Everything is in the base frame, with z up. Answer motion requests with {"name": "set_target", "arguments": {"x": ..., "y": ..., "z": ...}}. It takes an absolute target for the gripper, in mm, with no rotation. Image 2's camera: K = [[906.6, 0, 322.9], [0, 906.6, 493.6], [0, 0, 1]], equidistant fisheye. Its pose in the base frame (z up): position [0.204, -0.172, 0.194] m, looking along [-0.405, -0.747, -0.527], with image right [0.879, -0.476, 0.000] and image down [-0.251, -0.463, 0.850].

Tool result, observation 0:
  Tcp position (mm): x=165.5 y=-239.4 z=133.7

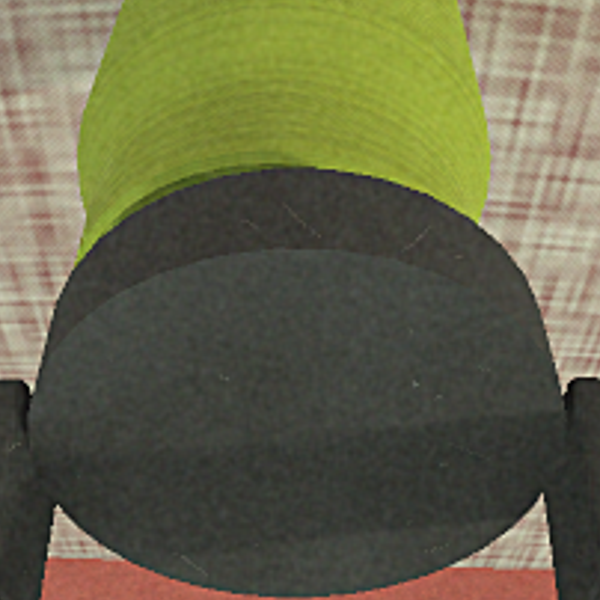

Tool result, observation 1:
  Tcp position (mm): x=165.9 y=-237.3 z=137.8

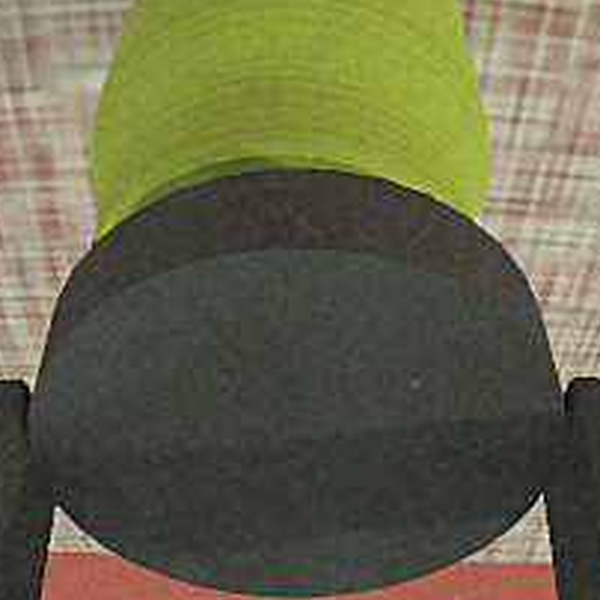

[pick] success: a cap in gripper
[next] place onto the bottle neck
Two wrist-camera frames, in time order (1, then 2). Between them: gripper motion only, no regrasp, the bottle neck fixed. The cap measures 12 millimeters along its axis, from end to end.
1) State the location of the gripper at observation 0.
x=165.5 y=-239.4 z=133.7
